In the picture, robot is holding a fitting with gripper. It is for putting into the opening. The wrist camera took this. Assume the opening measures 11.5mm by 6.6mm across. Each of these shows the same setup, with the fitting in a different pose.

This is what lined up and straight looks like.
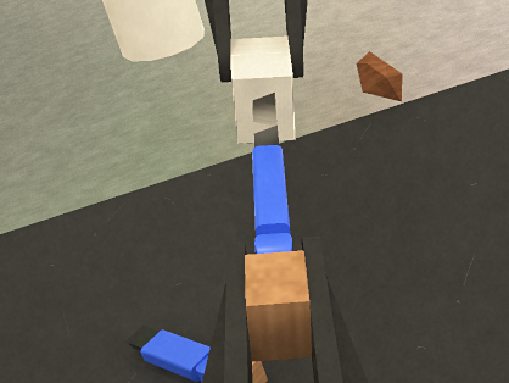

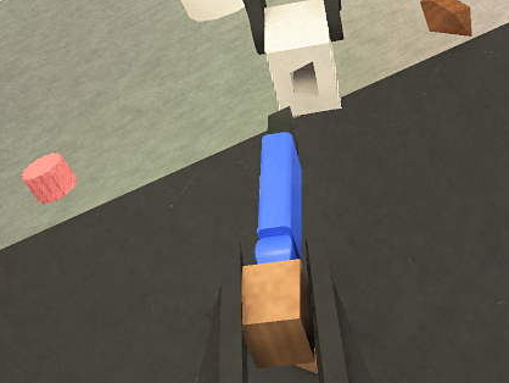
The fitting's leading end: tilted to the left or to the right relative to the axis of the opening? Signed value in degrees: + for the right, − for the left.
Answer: 2
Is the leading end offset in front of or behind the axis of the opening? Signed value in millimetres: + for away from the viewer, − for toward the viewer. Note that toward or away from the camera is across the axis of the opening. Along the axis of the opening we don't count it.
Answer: 4.7
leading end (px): (282, 122)
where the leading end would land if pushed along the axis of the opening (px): (281, 97)

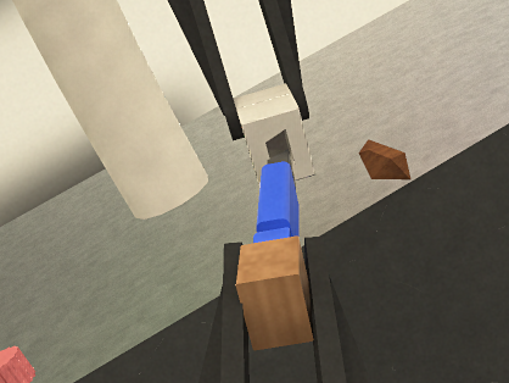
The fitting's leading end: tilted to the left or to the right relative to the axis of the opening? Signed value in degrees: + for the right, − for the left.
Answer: 10
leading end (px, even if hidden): (281, 168)
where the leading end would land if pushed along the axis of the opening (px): (274, 151)

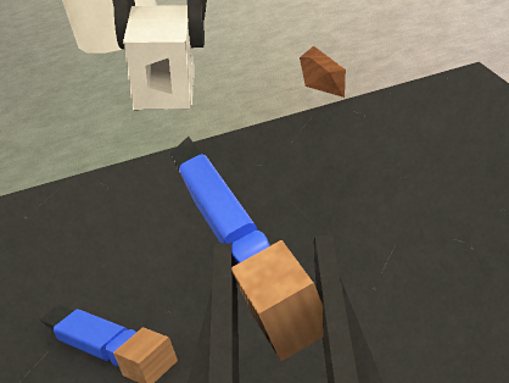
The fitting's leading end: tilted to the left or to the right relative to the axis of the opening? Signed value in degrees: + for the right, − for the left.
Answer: -21
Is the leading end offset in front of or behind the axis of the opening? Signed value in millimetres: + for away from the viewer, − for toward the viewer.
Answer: 7.7
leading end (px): (184, 156)
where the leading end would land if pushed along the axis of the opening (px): (188, 104)

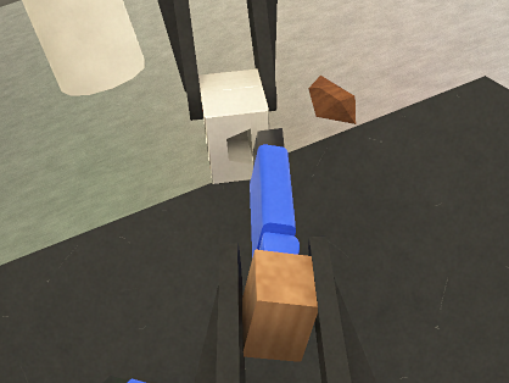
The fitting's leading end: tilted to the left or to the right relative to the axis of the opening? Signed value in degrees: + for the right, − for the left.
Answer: 6
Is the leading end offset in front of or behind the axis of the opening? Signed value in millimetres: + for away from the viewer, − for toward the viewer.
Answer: -1.4
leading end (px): (266, 142)
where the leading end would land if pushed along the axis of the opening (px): (265, 138)

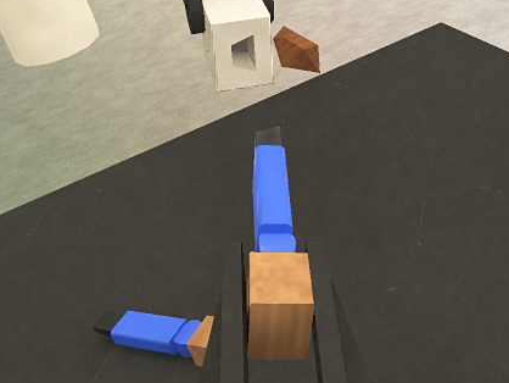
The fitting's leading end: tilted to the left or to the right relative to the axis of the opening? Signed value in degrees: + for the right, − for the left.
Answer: 10
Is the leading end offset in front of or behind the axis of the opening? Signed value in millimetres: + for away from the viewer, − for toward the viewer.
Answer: 10.8
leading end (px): (266, 142)
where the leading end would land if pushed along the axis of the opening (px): (244, 90)
